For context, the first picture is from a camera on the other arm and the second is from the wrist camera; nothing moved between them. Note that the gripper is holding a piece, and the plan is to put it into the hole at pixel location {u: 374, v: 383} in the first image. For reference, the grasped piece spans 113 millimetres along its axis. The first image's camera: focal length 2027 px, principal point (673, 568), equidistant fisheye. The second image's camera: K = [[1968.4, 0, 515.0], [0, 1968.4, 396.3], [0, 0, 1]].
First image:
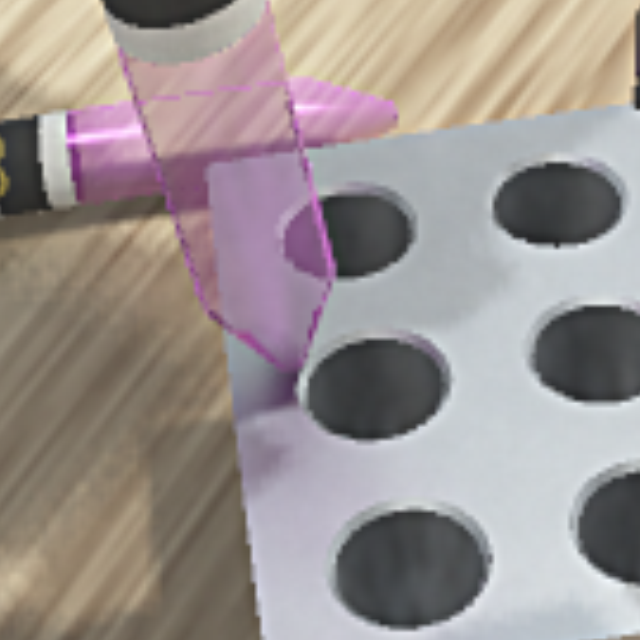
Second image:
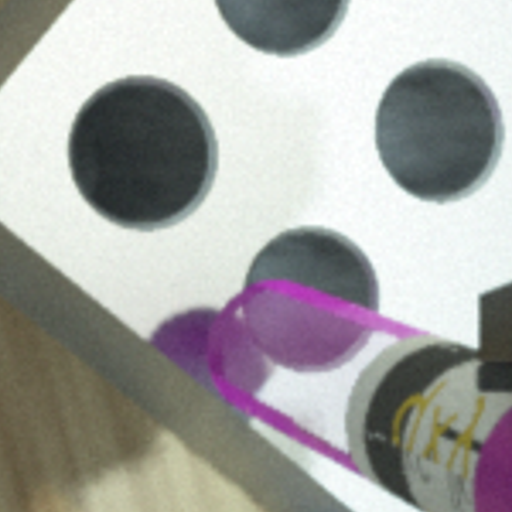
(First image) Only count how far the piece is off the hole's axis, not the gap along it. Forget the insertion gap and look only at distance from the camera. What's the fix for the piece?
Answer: Move it toward the camera.
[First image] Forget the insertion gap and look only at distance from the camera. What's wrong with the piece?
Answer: Too far from the camera.
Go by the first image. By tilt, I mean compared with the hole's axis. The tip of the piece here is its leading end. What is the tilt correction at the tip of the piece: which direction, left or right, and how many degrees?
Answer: Left, 5°
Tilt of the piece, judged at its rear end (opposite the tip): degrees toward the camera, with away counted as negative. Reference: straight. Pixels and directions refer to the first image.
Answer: 4°
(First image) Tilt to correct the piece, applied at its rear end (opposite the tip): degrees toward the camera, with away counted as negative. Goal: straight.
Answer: -4°
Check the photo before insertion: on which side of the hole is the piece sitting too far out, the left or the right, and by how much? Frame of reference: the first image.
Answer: The left, 9.7 mm
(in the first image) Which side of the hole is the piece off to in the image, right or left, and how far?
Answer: Left, 9.7 mm
